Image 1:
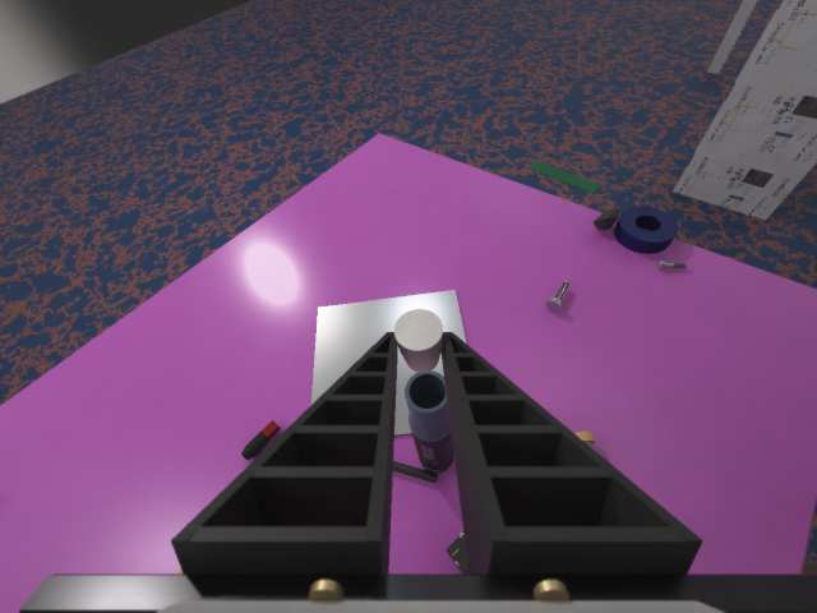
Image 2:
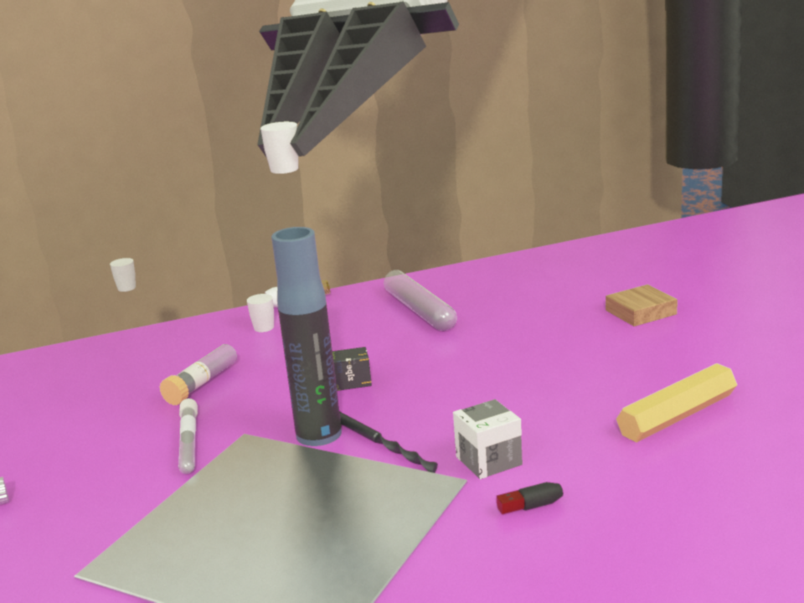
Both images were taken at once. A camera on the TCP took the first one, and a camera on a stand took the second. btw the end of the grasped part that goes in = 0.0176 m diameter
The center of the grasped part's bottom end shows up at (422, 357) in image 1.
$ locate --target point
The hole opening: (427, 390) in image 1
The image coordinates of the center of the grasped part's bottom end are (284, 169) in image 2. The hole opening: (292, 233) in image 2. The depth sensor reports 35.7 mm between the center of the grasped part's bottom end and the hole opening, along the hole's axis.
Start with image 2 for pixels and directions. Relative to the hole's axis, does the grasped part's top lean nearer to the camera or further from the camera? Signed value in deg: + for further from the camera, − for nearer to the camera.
0
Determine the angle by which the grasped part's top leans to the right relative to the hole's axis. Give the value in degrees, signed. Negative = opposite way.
0
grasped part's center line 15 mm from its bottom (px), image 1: (419, 339)
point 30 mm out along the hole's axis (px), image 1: (423, 363)
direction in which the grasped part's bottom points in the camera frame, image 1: [0.10, 0.58, 0.81]
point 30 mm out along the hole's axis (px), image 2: (285, 179)
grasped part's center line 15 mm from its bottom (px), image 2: (280, 141)
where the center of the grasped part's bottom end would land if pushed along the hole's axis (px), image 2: (292, 233)
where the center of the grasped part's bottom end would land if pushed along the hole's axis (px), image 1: (427, 390)
